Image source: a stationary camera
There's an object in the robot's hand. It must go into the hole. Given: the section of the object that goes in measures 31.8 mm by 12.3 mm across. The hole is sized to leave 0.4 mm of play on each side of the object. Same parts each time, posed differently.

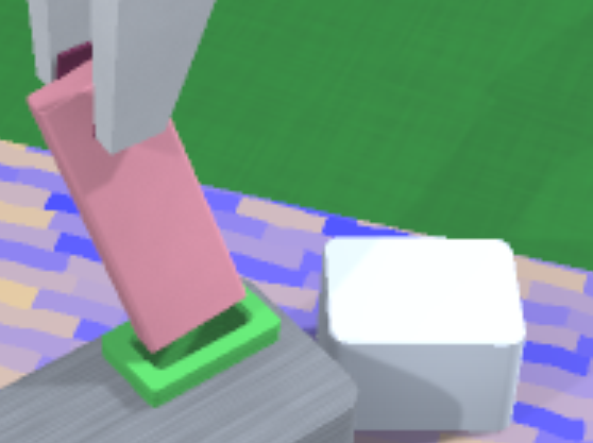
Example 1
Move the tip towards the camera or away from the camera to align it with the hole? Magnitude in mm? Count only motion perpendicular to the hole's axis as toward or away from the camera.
0.0 mm

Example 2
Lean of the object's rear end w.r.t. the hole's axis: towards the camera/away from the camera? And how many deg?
7 deg away

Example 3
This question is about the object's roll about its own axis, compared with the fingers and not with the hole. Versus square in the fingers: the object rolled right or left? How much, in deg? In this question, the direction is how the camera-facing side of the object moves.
6 deg left

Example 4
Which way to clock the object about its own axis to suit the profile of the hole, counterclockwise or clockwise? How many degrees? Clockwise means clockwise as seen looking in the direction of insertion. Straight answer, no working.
9 deg counterclockwise

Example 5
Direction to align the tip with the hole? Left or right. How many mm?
0.0 mm
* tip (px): x=192, y=315
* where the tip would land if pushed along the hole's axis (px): x=191, y=328
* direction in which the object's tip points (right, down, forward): [0.35, 0.80, 0.49]

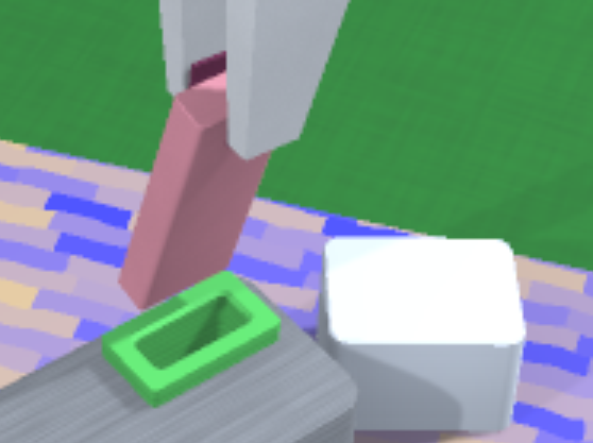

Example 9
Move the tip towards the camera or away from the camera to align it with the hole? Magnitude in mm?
7.4 mm towards

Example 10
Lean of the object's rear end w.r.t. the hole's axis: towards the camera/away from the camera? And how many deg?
10 deg towards

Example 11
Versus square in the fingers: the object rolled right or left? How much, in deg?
0 deg

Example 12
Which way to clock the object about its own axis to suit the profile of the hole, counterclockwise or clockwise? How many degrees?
0 deg

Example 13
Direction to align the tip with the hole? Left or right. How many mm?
5.4 mm right
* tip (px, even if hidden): x=173, y=273
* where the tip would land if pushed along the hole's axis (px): x=173, y=309
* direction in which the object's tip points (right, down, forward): [-0.16, 0.63, 0.76]
